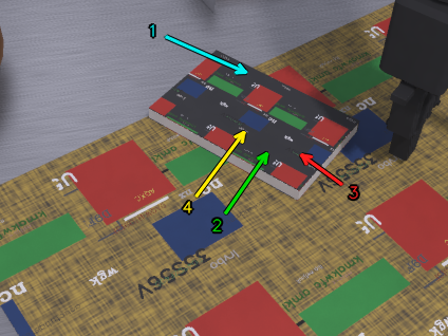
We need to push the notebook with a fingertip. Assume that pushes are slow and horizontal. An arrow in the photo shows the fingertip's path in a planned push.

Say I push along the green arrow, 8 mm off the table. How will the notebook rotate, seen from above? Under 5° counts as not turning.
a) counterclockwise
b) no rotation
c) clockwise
a
